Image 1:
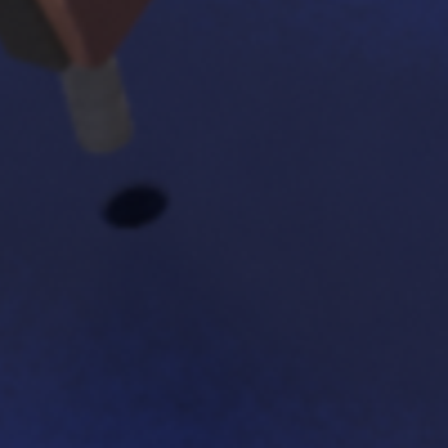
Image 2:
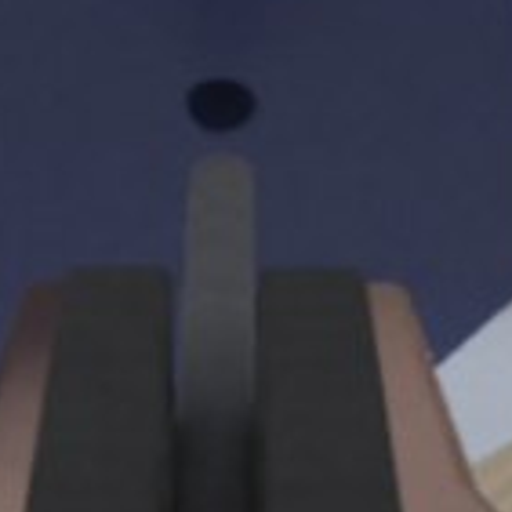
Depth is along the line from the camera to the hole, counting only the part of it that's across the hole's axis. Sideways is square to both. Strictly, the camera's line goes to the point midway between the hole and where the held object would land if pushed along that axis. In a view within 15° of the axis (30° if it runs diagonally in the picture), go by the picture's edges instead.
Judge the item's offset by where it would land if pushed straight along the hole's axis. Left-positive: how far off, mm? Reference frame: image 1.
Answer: 0.9 mm
